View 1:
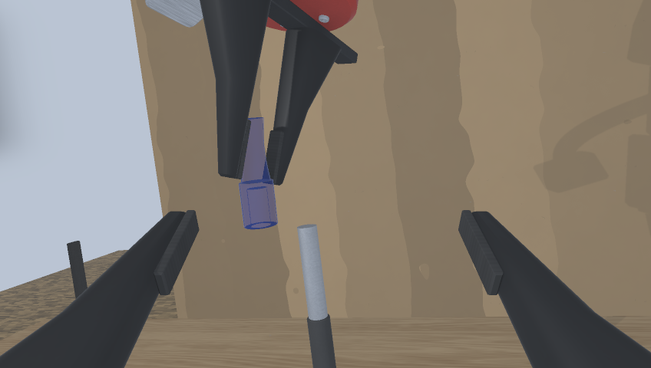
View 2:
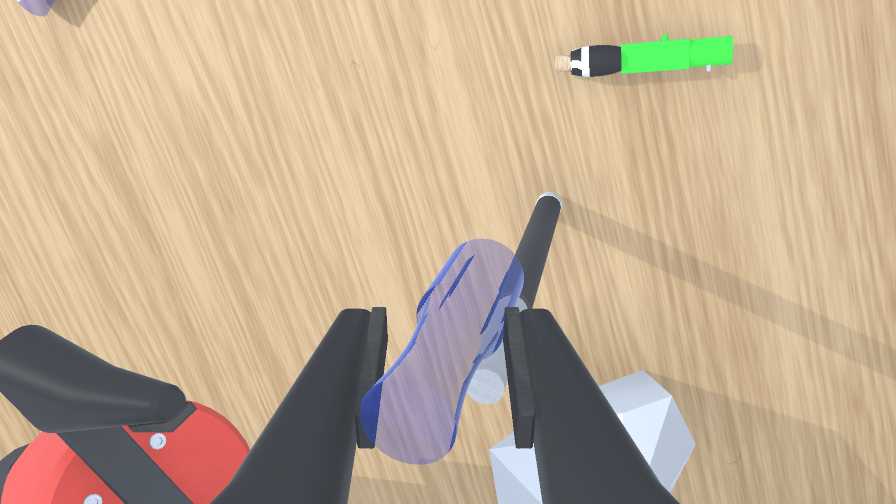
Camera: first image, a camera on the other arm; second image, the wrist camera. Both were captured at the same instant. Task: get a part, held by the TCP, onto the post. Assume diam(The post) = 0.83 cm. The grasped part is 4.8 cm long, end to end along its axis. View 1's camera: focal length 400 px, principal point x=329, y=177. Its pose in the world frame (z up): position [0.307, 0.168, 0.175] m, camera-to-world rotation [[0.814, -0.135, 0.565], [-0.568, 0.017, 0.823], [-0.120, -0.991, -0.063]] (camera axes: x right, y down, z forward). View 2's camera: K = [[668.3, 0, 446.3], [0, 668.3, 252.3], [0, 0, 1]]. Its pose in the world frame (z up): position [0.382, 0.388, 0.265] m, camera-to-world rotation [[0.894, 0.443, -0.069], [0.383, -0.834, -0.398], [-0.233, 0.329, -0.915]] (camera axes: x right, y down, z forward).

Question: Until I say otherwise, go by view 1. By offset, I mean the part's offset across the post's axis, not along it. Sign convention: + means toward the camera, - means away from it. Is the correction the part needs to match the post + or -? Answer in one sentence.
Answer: The correction is +.
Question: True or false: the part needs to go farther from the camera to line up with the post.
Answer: False
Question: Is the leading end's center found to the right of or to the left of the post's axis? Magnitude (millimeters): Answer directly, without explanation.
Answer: Left, 19.6 mm
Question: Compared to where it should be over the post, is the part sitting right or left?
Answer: left
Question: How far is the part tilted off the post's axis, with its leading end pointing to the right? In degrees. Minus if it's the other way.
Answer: -1.0
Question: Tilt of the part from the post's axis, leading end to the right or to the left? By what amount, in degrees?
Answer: Left, 1.0°
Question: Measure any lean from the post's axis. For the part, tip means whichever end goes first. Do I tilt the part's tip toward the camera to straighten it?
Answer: Yes.
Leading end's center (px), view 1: x=261, y=225
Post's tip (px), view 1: x=306, y=226
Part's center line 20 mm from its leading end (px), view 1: x=256, y=181
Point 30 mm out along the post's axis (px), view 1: x=297, y=155
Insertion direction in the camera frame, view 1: [0.12, 0.99, 0.06]
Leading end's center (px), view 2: x=485, y=274
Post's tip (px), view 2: x=484, y=386
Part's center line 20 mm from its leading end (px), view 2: x=460, y=322
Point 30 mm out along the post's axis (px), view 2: x=452, y=479
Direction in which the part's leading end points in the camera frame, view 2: [0.26, -0.37, 0.89]
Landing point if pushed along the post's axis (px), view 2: x=485, y=273
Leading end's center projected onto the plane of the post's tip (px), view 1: x=261, y=226
